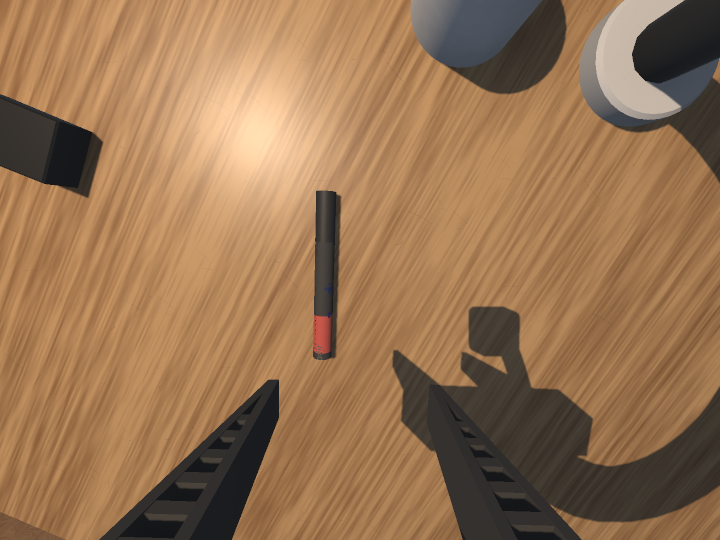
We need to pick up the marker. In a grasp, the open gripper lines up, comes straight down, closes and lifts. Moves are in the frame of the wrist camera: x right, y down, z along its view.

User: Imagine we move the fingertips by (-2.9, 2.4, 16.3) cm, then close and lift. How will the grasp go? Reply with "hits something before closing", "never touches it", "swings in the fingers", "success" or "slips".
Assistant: success

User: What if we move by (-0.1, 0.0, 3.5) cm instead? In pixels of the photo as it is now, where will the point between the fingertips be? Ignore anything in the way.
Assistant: (353, 368)

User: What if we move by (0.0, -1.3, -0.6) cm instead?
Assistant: (353, 369)

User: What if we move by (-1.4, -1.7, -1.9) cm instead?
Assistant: (301, 370)

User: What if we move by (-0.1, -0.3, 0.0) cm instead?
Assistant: (349, 391)

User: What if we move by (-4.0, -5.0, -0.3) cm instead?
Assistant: (235, 256)

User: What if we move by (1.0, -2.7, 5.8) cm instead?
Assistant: (375, 304)

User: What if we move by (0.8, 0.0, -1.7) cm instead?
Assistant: (380, 426)

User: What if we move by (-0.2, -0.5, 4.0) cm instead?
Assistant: (351, 354)
